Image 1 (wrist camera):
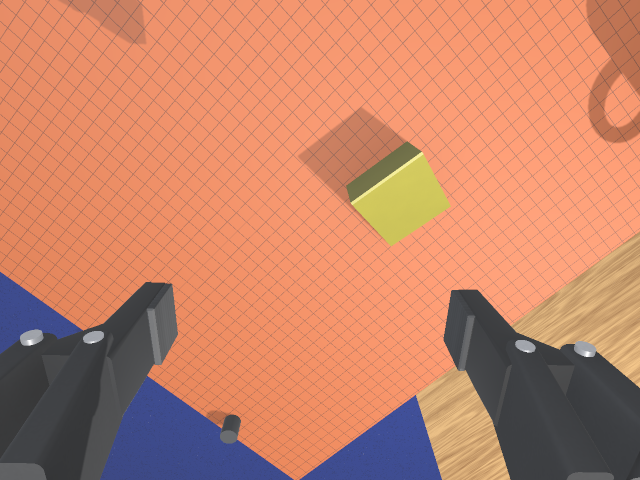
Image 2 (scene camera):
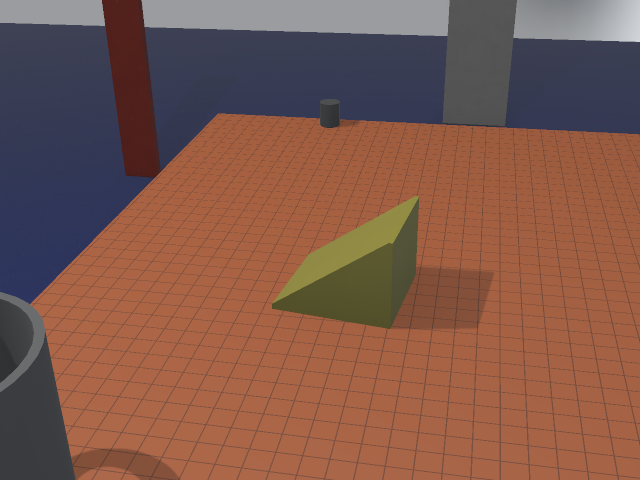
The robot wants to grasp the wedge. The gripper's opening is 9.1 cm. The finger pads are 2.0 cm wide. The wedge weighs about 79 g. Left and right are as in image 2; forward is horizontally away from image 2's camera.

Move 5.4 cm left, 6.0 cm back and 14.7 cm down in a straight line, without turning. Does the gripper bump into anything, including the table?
No
